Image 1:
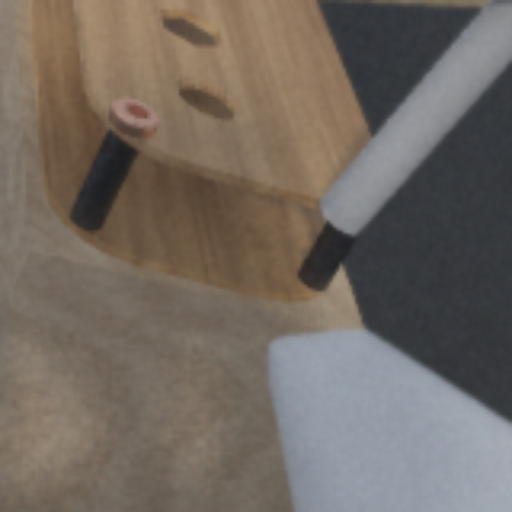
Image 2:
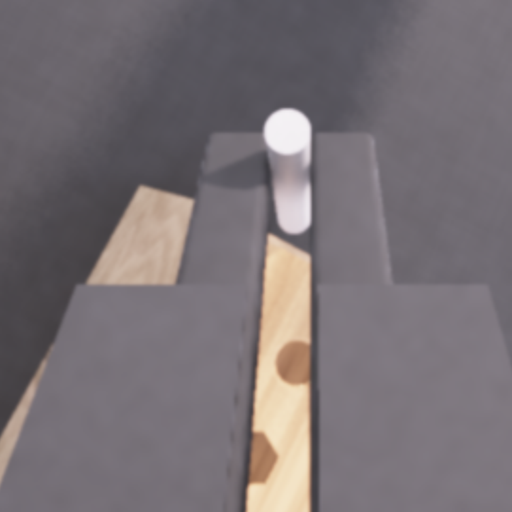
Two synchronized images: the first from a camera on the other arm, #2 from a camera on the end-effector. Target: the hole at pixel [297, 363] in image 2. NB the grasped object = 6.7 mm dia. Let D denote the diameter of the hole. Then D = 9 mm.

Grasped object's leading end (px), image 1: (340, 215)
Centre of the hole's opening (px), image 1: (209, 98)
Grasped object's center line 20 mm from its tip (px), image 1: (432, 109)
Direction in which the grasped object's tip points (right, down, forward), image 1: [-0.54, 0.69, 0.49]
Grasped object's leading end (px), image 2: (294, 217)
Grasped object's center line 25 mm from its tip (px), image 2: (292, 190)
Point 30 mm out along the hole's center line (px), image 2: (310, 377)
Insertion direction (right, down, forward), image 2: [-0.09, 0.21, 0.97]
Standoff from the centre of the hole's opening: 2.4 mm
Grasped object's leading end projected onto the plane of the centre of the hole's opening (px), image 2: (293, 217)
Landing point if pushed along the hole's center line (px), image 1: (332, 229)

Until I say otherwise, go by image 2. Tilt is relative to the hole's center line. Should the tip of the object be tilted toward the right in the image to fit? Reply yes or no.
no

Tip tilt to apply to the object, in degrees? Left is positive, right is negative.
+5.1°

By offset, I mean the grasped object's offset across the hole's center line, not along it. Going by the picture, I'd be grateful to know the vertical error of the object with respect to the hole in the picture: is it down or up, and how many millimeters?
Up, 29.1 mm

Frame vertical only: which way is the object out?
Toward the top

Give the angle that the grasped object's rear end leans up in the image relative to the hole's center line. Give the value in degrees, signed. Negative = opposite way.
8.1

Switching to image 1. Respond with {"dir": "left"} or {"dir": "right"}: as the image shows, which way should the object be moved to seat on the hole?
{"dir": "left"}

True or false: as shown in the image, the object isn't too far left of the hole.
True
